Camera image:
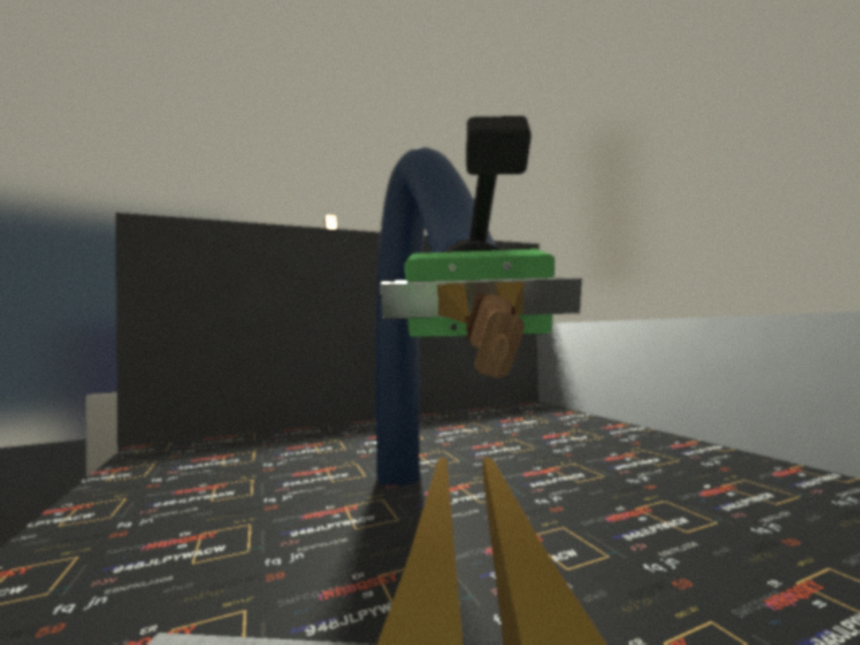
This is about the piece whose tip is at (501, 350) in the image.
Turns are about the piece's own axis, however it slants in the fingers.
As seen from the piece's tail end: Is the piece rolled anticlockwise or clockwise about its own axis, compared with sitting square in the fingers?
anticlockwise
